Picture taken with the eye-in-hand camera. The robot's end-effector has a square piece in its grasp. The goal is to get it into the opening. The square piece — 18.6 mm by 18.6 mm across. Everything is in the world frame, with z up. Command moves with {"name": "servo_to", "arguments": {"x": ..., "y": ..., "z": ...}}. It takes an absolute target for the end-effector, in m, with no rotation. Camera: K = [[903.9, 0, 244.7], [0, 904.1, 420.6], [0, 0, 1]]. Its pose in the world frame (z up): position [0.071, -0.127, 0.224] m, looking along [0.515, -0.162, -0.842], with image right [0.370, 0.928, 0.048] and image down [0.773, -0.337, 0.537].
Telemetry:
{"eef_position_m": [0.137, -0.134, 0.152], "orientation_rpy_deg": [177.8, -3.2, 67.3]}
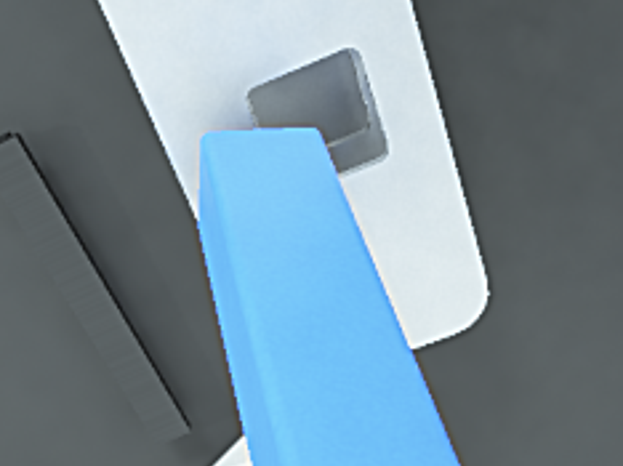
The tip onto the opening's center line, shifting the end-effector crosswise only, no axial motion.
{"name": "servo_to", "arguments": {"x": 0.135, "y": -0.122, "z": 0.152}}

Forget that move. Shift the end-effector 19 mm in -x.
{"name": "servo_to", "arguments": {"x": 0.118, "y": -0.134, "z": 0.152}}
